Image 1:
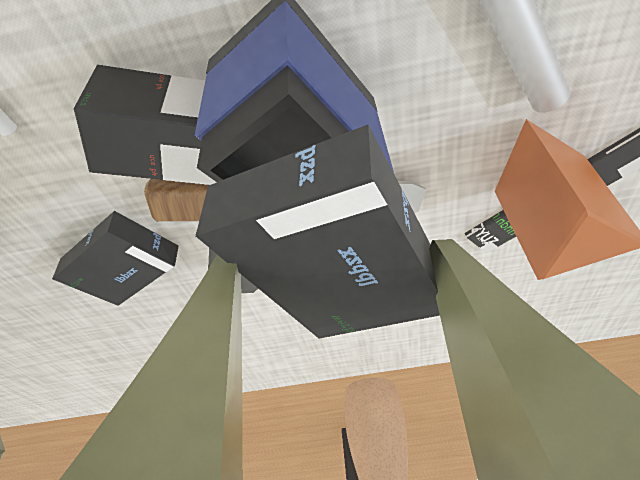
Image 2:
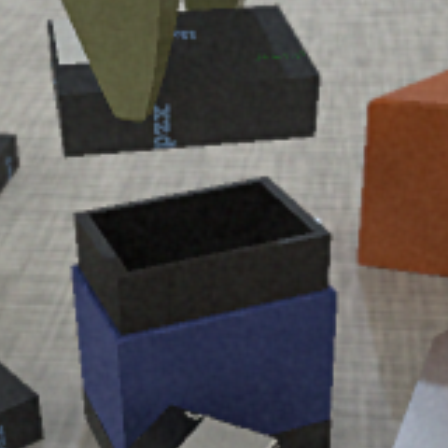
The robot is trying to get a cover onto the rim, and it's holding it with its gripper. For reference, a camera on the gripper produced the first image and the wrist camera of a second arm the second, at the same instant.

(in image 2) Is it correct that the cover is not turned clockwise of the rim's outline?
No

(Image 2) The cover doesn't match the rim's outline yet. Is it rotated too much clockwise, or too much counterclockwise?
It's rotated too much clockwise.

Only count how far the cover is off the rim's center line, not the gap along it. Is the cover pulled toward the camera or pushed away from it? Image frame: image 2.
pushed

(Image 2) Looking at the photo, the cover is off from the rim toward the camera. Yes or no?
No

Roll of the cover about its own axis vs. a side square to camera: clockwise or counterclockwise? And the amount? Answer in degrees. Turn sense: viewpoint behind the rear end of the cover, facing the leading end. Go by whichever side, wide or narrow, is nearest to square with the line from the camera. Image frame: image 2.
9.1° counterclockwise

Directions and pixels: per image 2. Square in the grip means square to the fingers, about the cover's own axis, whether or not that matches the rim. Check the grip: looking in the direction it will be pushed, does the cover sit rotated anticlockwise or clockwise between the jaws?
It sits rotated anticlockwise between the jaws.

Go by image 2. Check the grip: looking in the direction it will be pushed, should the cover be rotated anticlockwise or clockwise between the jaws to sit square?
It should be rotated clockwise between the jaws.

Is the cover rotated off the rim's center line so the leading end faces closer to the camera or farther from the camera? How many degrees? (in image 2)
6.6° farther

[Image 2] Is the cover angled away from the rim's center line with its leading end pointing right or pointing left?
left

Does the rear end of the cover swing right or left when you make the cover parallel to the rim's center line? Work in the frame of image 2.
left
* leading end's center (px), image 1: (338, 230)
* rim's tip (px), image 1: (302, 186)
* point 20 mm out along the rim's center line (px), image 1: (305, 237)
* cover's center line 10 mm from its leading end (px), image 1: (338, 263)
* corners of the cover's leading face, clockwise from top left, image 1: (208, 184), (368, 123), (442, 266), (320, 295)
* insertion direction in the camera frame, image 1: [-0.07, -0.75, 0.65]
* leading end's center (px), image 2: (177, 106)
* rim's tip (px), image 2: (198, 223)
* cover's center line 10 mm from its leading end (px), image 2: (177, 65)
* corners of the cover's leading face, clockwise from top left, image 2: (51, 78), (274, 62), (315, 137), (63, 158)
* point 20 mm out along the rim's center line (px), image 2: (196, 141)
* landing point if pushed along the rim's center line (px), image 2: (180, 204)
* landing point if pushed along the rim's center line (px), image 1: (329, 166)
